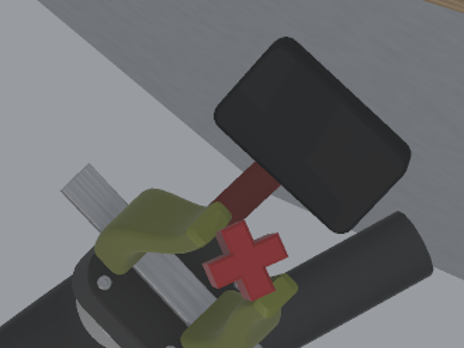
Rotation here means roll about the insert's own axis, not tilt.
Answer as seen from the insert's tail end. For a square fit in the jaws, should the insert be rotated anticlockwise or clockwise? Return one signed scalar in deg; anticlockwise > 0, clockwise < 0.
-19
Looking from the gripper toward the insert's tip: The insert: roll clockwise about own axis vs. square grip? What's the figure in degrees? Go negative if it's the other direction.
-19
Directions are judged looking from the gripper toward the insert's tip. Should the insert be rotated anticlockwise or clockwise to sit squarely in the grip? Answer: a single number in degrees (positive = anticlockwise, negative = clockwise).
-19
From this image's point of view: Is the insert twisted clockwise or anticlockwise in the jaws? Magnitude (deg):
Clockwise, 19 deg
